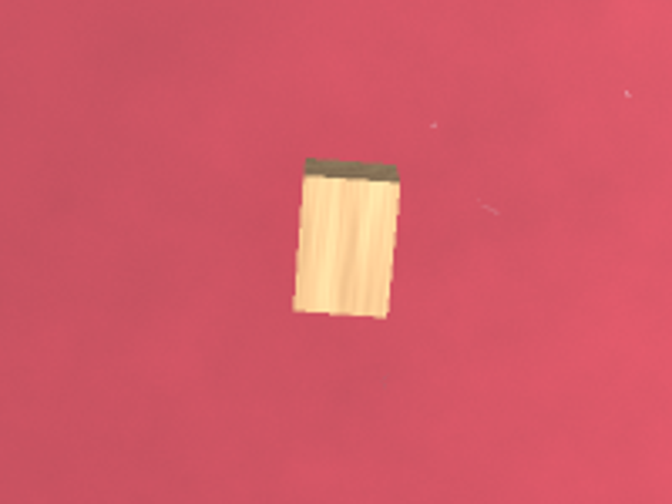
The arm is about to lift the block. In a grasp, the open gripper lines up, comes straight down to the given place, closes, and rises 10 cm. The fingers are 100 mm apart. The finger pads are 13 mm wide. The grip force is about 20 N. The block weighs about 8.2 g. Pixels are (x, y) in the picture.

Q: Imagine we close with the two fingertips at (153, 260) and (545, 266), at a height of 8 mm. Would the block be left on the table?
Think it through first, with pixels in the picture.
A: Way in: clear.
The fingers overlap it by 9 mm from their tips.
Width at the pads: 23 mm
Once gripped, the pads press on it head-on.
Weight: about 8.2 g
Center of mass: (345, 236), 7 mm horizontally from the middle of where it's gripped
The pads can hold that.
Answer: No
